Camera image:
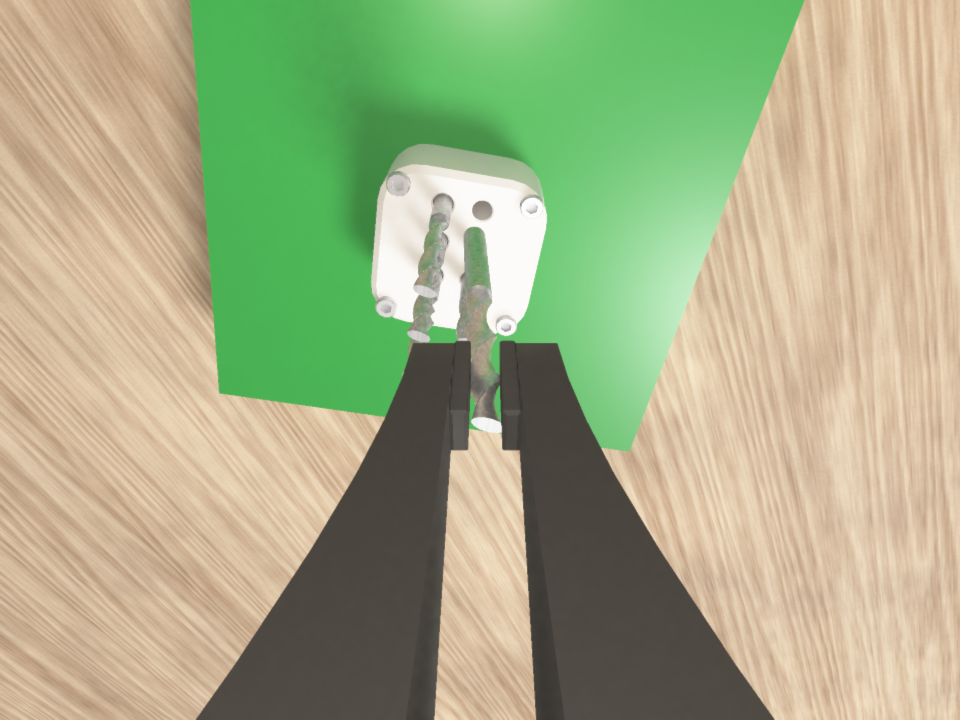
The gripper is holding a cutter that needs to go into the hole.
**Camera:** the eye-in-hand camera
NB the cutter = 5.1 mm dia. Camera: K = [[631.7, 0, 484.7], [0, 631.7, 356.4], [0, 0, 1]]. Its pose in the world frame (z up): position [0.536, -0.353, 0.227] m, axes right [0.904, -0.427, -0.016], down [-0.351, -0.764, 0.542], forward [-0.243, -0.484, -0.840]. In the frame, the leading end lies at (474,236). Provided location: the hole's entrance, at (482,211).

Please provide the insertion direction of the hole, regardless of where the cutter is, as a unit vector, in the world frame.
[0.00, 0.00, -1.00]
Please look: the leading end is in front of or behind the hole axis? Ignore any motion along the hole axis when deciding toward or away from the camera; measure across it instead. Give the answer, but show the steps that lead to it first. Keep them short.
Leading end at (474,236), hole at (482,211)
Gap along the axis ≈ 28.8 mm
Pushed straight in, it lands at (477,195)
Its miss has a component of 15.2 px toward the viewer
Scale that way ≈ 3.56 px/mm
Offset = 15.2 / 3.56 = 4.3 mm
So: In front
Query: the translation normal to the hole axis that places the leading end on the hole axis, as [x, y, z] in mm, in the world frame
[-0.7, -4.5, 0.0]
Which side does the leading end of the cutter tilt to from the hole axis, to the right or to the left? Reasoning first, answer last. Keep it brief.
Leading end at (474,236)
50 mm back along its center line: (482,350)
If it were straight, that would be at (465,350)
The difference has a component of 17.6 px to the right
At about 6.02 px/mm, that's 17.6 / 6.02 = 2.9 mm
Its back end leans asin(2.9 / 50) = 3° that way, so its leading end points to the left
So: Left
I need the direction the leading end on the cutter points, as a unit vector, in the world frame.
[-0.05, 0.02, -1.00]
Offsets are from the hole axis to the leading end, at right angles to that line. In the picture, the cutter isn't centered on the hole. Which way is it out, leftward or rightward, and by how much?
Leftward, 1.5 mm
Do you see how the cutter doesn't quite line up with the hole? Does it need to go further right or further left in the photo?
It needs to go further right.
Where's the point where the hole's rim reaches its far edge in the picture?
(481,221)
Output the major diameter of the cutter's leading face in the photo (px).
18 px
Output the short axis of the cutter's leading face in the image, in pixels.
17 px
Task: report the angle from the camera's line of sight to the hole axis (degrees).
20°
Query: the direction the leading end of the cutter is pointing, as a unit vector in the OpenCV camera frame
[-0.04, -0.54, 0.84]
